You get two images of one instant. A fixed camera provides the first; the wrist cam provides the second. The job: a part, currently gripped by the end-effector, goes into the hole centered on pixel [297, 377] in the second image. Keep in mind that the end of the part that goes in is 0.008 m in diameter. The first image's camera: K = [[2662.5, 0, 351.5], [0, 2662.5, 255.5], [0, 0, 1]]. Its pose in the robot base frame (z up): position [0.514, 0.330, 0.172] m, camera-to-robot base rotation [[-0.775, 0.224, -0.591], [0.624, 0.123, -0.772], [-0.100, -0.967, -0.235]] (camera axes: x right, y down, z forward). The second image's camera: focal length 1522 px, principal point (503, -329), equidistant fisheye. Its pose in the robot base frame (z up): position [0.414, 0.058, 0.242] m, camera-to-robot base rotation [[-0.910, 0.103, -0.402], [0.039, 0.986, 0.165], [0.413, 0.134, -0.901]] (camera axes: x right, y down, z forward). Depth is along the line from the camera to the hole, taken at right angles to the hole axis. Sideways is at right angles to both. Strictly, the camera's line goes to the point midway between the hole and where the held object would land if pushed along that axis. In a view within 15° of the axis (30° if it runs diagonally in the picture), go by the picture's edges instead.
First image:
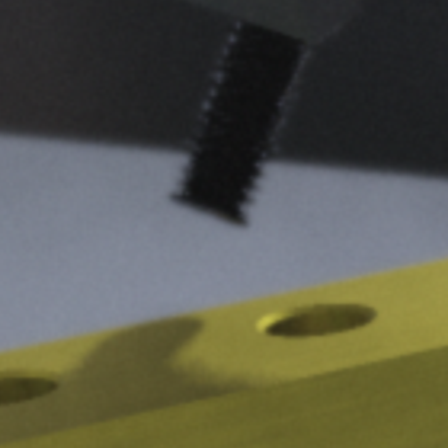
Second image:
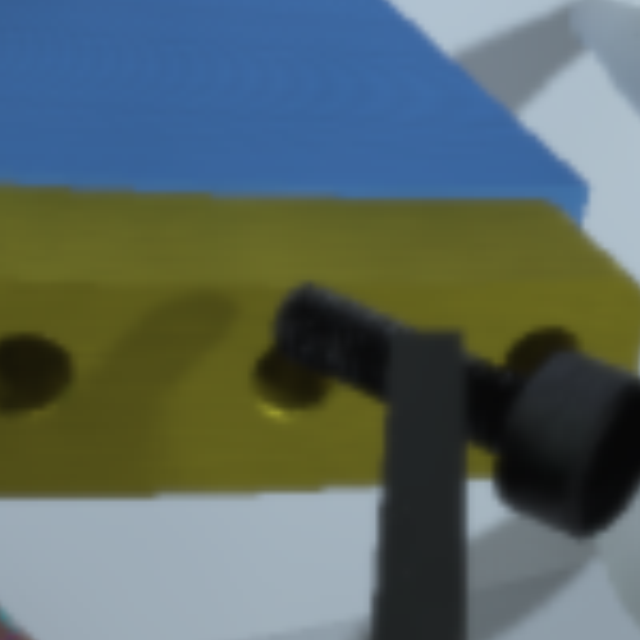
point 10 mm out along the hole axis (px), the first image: (305, 207)
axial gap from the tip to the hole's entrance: 8.1 mm
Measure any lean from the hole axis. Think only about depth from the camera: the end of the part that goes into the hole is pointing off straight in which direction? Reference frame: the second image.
Toward the camera
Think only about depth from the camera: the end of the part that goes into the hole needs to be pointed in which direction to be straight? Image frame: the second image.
Away from the camera
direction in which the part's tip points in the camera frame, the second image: [-0.82, -0.12, 0.57]
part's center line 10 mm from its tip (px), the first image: (245, 109)
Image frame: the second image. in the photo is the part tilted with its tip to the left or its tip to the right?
left
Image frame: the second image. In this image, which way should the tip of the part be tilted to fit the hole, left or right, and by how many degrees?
Right, 27 degrees
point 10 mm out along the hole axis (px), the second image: (328, 430)
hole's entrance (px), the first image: (317, 319)
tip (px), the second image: (297, 318)
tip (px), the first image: (207, 215)
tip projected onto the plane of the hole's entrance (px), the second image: (273, 277)
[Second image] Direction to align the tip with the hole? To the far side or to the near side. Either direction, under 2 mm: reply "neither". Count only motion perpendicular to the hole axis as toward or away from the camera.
far side
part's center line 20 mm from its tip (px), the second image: (466, 396)
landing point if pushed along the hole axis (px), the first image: (217, 302)
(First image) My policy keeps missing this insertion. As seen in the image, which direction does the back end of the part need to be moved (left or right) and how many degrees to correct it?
Left, 26 degrees
